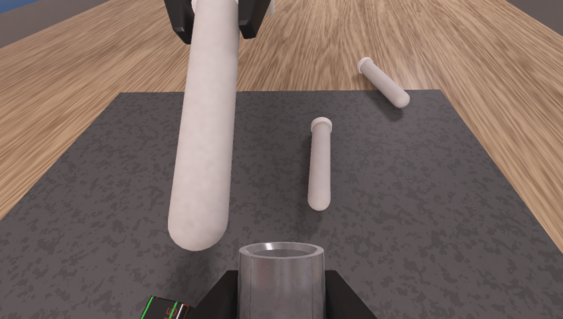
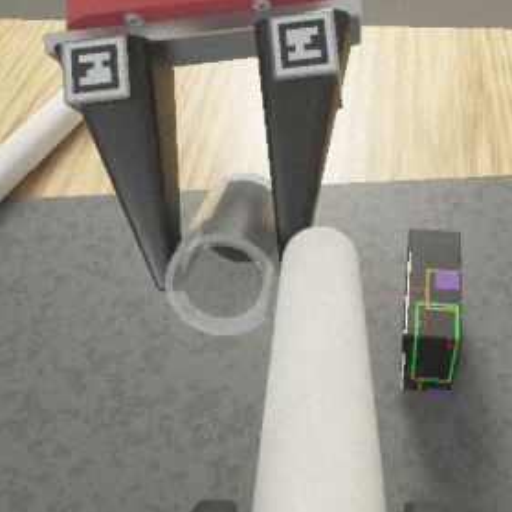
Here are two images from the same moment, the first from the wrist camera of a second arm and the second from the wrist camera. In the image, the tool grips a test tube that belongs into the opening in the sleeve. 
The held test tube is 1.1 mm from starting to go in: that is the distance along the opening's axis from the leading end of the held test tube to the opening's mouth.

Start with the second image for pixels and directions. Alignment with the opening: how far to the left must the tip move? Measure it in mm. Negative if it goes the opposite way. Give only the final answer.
22

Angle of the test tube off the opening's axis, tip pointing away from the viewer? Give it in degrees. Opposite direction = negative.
-4

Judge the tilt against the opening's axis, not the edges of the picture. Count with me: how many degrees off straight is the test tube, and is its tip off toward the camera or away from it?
4 degrees, toward the camera.

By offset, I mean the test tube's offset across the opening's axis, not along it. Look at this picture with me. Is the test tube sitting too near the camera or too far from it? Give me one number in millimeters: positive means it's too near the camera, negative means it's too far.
+16 mm

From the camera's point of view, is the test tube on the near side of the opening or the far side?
The near side.

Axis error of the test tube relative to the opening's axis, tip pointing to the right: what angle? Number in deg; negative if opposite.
-1

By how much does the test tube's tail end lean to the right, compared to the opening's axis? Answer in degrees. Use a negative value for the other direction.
1

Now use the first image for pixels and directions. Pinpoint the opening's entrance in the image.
(281, 248)

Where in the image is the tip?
(196, 250)

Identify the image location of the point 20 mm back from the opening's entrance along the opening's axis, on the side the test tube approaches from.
(281, 188)

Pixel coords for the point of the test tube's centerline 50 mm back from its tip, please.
(210, 101)

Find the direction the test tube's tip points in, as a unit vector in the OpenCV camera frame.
[0.00, 0.96, -0.26]

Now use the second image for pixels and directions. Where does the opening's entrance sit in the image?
(221, 286)

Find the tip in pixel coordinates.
(320, 247)

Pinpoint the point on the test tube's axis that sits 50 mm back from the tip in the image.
(320, 384)

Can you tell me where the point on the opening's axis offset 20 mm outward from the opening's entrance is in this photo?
(207, 327)

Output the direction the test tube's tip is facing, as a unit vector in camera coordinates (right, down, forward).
[-0.02, -0.40, 0.92]

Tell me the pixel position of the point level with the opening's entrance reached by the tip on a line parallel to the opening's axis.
(320, 245)

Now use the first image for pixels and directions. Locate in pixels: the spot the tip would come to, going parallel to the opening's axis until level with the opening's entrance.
(196, 253)

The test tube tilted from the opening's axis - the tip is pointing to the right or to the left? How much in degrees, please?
left, 1°
